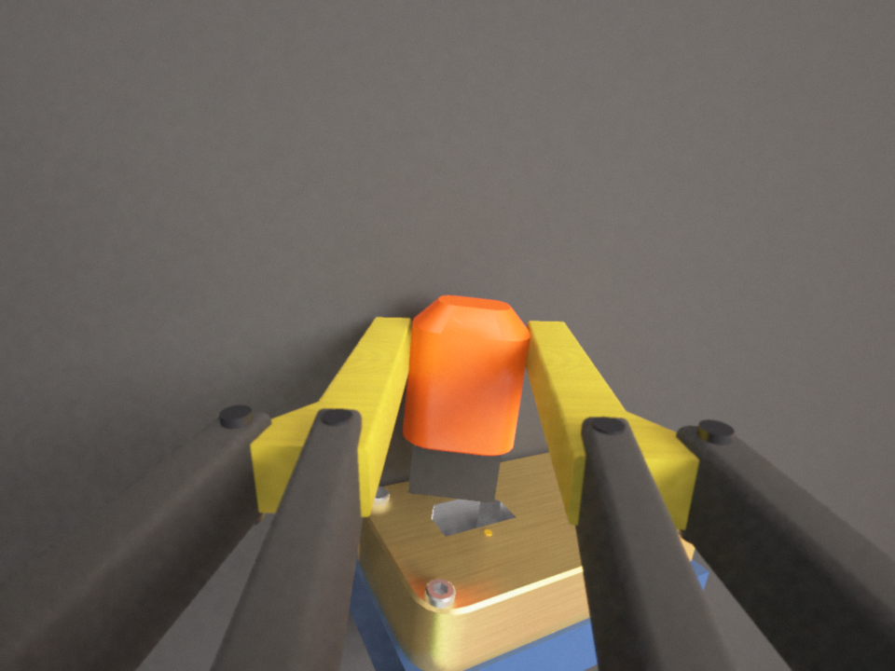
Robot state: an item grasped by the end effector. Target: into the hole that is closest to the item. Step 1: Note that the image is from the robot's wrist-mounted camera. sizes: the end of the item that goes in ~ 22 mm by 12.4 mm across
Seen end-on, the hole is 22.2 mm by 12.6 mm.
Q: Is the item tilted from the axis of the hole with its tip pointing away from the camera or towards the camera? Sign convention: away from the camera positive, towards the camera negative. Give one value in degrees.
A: 0.0
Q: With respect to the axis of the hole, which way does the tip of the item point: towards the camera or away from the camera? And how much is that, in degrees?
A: 0.0°
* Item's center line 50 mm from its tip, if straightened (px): [474, 303]
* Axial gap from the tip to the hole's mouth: 8.4 mm
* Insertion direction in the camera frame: [-0.10, 0.95, 0.28]
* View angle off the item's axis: 57.1°
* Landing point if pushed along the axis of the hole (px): [448, 512]
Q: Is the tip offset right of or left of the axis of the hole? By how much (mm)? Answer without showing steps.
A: Left, 5.8 mm
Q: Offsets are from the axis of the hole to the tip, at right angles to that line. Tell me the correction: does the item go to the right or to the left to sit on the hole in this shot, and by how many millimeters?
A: To the right, 5.8 millimeters
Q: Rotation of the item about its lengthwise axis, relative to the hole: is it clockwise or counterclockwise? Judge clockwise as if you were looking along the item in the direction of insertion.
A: Clockwise
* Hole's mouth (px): [469, 512]
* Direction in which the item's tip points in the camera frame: [-0.10, 0.95, 0.28]
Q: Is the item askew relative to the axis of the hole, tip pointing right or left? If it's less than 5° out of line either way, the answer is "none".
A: none
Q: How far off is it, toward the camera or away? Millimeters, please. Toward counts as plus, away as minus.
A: +1.3 mm
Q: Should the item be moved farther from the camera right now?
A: Yes
